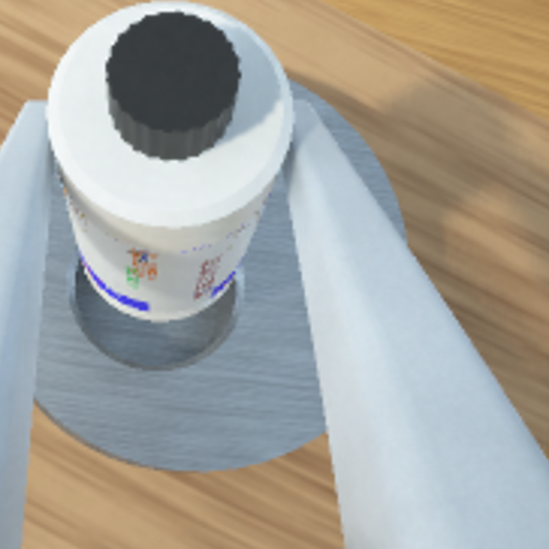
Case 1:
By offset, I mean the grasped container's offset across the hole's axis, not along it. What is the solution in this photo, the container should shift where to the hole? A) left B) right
B
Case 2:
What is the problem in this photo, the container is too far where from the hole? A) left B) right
A
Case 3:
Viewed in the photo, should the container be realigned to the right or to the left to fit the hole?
Right
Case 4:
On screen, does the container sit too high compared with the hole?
Yes
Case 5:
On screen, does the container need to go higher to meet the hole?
No
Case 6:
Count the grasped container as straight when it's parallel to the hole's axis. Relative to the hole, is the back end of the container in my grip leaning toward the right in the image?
No
